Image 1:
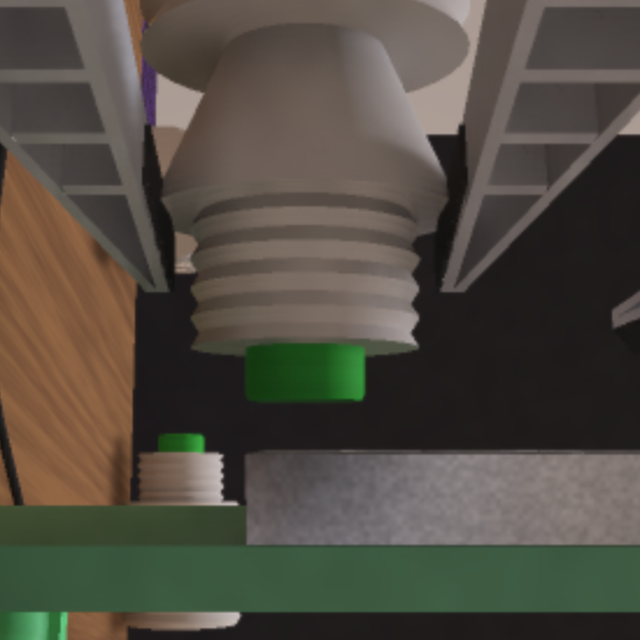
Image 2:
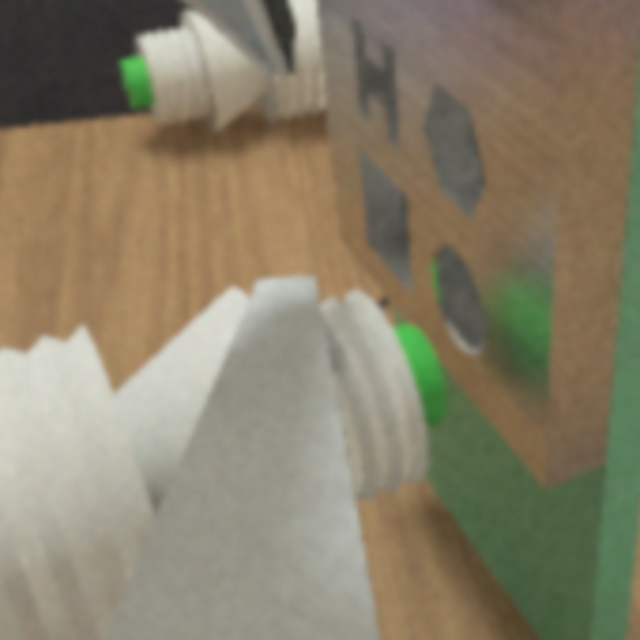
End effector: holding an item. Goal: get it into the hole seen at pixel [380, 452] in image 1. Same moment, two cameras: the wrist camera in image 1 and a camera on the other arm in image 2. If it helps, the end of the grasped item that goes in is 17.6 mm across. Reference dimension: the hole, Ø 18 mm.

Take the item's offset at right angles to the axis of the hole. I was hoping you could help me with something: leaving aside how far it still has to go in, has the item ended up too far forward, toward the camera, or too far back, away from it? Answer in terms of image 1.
forward
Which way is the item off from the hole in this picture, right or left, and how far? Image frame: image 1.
Left, 11 mm
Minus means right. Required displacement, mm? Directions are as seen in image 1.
-11 mm
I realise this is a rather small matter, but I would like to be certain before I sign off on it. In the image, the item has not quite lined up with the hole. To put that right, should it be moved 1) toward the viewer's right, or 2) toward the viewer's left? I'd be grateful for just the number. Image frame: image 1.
1
